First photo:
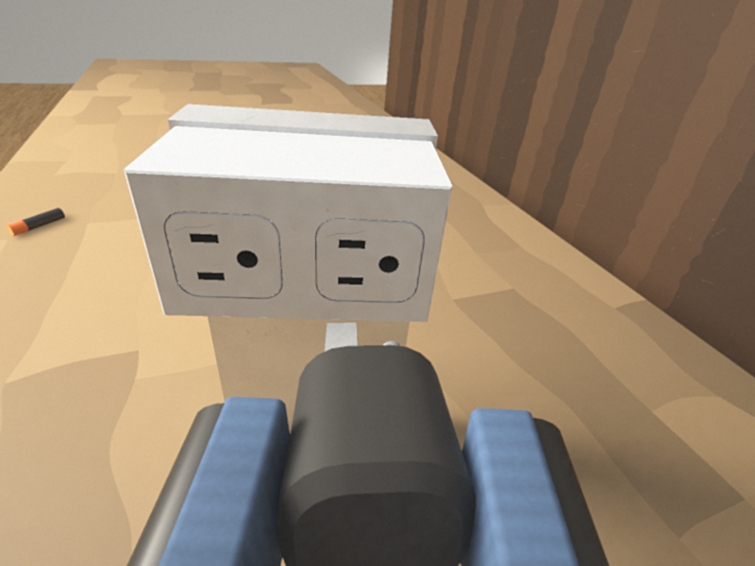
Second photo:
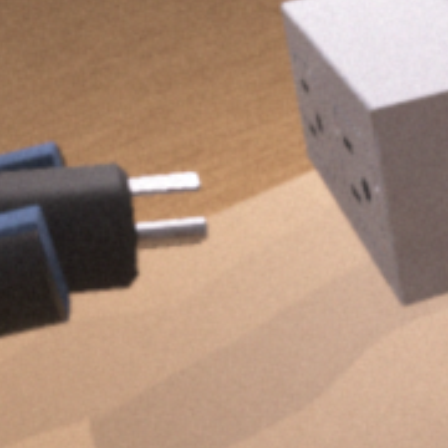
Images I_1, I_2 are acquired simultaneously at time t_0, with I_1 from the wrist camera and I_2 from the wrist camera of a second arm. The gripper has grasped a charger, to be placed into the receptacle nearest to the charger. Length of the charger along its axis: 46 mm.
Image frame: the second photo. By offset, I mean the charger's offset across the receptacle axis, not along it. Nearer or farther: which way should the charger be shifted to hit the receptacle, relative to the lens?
Nearer

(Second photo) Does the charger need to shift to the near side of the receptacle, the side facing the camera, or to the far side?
near

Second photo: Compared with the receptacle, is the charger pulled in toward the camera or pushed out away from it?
Pushed out

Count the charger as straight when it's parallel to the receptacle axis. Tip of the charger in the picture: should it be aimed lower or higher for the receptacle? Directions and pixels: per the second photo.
higher

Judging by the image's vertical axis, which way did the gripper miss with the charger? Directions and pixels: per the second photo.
Up

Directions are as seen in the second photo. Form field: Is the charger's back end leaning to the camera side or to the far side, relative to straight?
The back end leans 6° to the camera side.

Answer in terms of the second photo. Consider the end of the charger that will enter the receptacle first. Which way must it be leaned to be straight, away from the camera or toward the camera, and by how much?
Toward the camera, 6°

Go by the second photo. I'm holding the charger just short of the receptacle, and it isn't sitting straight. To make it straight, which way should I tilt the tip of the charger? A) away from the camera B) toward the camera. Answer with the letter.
B
